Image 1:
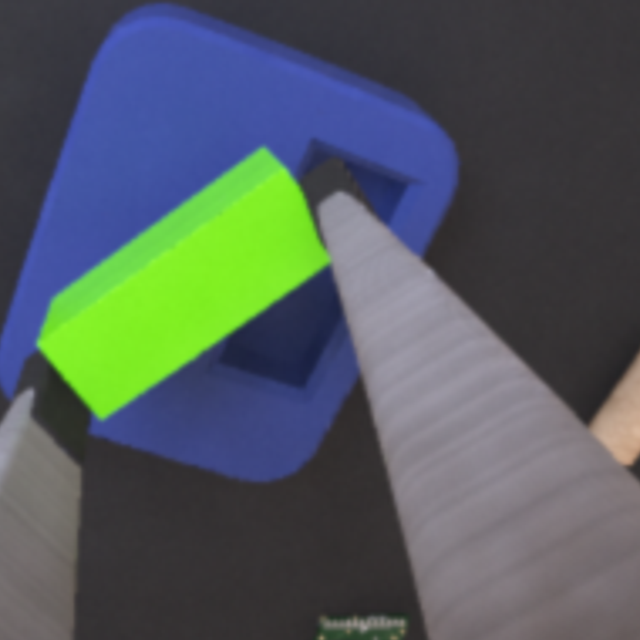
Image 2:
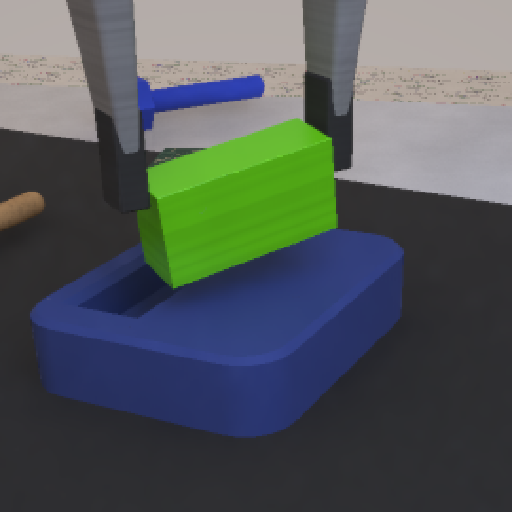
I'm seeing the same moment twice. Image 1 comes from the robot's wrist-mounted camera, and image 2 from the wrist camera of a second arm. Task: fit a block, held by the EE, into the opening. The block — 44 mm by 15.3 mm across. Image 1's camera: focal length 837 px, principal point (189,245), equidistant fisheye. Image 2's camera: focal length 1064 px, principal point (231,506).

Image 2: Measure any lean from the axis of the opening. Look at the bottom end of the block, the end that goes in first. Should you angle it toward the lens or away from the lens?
toward

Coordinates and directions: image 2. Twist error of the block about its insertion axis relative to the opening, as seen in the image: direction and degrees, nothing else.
clockwise 33.4°

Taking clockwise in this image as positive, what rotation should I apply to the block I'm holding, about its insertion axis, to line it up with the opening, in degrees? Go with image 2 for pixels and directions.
-33.4°

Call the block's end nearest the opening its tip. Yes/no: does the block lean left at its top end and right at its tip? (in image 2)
yes

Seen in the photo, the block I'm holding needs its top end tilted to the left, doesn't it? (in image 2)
No

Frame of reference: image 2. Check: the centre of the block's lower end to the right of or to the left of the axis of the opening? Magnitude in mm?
21 mm right

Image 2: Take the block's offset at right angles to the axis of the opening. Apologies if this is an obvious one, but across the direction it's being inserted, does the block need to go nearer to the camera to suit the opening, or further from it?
further

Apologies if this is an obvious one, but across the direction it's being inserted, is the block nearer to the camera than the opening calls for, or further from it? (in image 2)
nearer

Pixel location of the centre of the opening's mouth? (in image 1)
(311,282)

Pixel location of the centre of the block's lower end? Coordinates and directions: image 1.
(183,259)

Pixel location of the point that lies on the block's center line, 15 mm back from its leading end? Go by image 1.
(187,284)

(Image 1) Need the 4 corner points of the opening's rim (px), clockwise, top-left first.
(317,151), (411,188), (304,395), (217,368)

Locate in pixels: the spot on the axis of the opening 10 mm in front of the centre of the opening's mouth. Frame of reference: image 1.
(318,307)

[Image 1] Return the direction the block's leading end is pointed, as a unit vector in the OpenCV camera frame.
[-0.05, -0.25, 0.97]

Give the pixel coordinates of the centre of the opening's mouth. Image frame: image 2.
(156,273)

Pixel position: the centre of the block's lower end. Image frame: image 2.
(241,245)

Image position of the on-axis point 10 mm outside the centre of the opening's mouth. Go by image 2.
(153,235)

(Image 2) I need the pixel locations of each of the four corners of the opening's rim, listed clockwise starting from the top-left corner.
(71,301), (174,239), (234,248), (135,313)

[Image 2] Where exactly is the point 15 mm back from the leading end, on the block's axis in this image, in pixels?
(234,186)

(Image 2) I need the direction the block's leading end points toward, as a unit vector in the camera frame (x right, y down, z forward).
[0.12, 0.73, 0.67]

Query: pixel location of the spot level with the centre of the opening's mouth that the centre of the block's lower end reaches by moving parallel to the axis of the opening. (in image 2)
(243,289)

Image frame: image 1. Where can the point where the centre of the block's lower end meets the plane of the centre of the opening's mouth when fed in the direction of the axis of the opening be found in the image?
(183,232)

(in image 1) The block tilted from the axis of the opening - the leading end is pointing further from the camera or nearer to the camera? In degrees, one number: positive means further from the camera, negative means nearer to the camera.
9.1

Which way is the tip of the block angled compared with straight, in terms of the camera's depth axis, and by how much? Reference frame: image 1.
Away from the camera, 9.1°
